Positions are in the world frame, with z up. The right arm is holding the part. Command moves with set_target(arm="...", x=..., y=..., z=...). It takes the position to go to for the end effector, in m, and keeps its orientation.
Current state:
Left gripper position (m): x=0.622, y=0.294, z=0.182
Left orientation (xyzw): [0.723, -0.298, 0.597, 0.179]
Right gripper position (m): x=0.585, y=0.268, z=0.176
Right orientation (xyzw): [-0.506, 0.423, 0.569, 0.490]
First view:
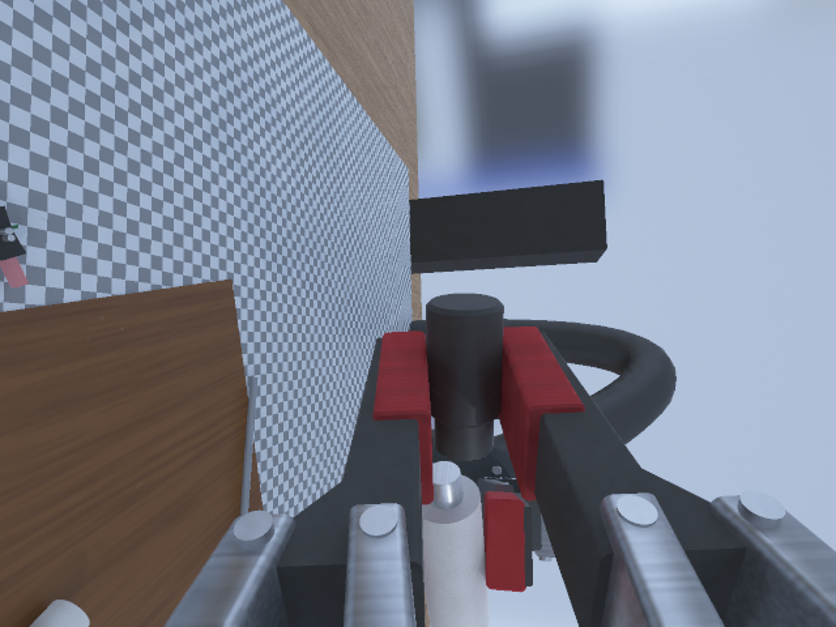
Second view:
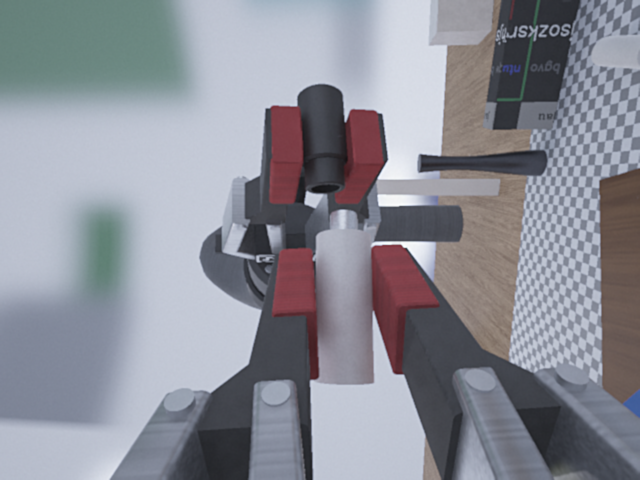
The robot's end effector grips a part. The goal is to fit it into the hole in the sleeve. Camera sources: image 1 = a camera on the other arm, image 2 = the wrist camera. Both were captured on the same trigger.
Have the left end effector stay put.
set_target(arm="left", x=0.622, y=0.294, z=0.182)
